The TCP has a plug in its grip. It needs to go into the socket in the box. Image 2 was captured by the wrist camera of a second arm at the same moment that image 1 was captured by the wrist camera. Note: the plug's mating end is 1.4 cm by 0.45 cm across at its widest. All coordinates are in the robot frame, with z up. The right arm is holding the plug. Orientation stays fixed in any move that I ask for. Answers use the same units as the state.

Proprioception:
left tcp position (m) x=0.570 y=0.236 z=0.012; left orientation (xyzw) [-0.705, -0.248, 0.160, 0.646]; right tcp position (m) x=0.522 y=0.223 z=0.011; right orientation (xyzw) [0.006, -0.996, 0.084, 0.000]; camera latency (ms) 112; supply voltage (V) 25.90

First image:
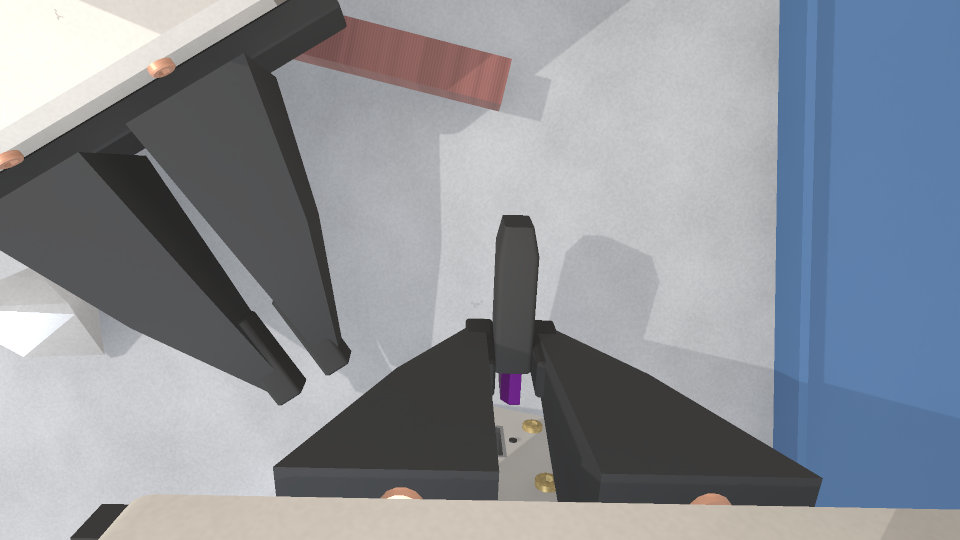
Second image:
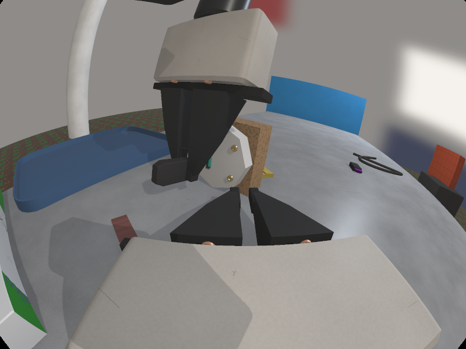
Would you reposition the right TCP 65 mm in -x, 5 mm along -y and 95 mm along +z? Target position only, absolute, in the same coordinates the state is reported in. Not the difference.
x=0.457 y=0.218 z=0.106

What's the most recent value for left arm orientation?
[-0.705, -0.248, 0.160, 0.646]
